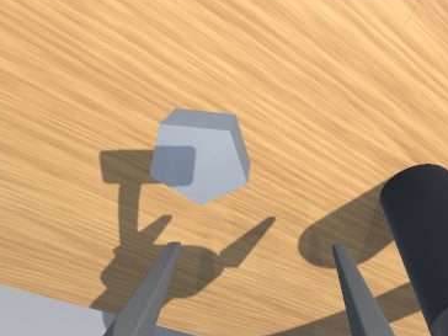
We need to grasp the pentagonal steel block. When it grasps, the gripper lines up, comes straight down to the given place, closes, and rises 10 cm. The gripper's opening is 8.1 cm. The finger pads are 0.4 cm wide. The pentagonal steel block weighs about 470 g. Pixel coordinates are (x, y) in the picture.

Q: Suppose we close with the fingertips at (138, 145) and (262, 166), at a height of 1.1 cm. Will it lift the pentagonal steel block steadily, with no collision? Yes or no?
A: Yes
